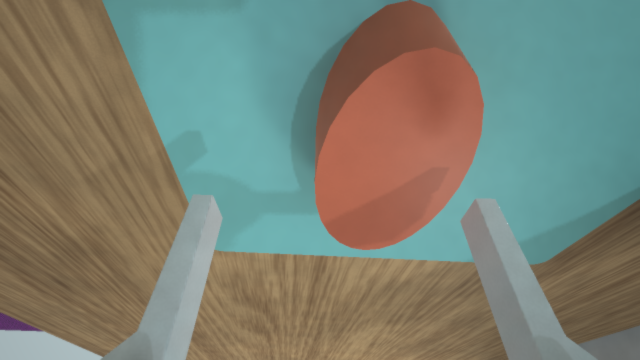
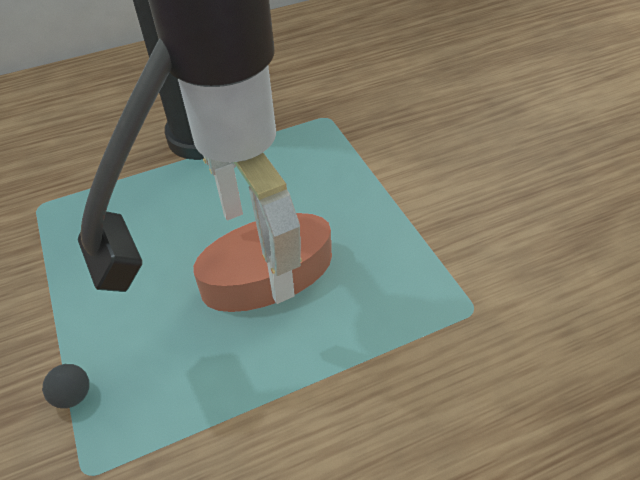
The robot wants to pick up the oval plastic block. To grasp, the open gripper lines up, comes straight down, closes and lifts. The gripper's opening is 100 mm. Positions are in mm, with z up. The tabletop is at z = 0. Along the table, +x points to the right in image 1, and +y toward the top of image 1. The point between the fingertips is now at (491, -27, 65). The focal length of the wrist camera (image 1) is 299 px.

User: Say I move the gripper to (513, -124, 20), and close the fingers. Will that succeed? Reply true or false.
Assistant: false
